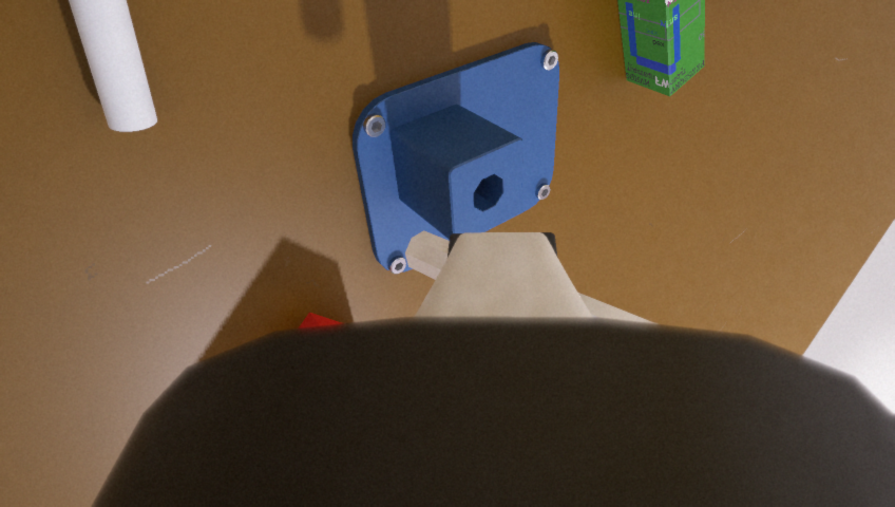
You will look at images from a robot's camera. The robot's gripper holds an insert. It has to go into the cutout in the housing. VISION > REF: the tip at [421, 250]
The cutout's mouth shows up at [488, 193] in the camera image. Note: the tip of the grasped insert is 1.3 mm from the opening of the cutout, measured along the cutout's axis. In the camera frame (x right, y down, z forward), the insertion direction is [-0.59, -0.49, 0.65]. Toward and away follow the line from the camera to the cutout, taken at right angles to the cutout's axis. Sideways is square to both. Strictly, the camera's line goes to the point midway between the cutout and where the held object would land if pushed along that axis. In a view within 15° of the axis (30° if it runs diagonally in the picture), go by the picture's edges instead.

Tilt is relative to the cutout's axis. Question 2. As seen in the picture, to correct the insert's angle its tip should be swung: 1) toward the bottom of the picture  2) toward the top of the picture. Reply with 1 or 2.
2

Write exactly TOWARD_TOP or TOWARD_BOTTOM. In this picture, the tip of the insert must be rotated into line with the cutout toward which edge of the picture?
TOWARD_TOP

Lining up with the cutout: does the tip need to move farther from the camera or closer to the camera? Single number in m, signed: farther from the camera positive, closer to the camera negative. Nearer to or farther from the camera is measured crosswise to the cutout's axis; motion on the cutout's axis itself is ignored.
+0.0082

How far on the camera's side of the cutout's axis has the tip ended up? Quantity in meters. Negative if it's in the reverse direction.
+0.0082
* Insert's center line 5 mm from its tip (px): [435, 256]
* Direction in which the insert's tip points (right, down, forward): [-0.65, -0.28, 0.70]
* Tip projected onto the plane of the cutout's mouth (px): [418, 248]
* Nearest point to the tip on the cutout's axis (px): [492, 195]
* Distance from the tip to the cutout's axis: 0.0224 m
